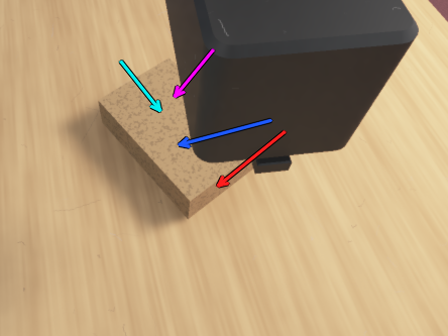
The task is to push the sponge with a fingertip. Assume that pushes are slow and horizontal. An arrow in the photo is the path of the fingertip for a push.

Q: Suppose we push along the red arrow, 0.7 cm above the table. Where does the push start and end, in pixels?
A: From (284, 132) to (218, 185)

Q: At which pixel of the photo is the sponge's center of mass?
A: (177, 132)

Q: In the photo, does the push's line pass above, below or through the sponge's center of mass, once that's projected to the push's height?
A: Below it

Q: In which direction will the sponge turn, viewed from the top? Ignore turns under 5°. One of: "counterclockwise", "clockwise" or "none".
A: clockwise
